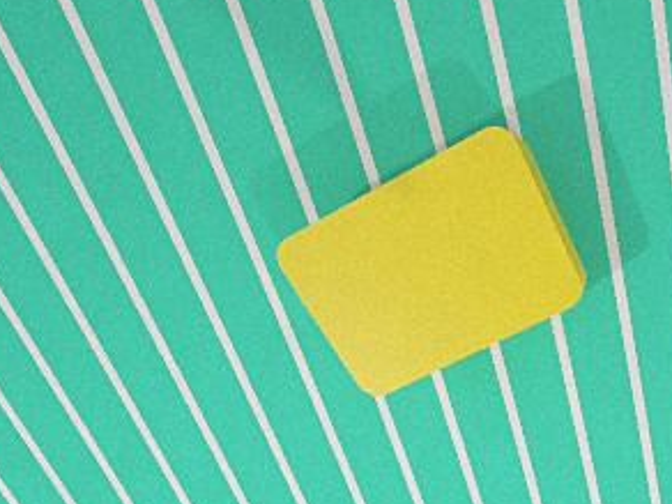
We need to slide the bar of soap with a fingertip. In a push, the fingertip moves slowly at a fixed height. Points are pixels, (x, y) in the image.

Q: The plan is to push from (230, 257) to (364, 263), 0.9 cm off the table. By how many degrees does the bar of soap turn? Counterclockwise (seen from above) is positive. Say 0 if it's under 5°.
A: 0
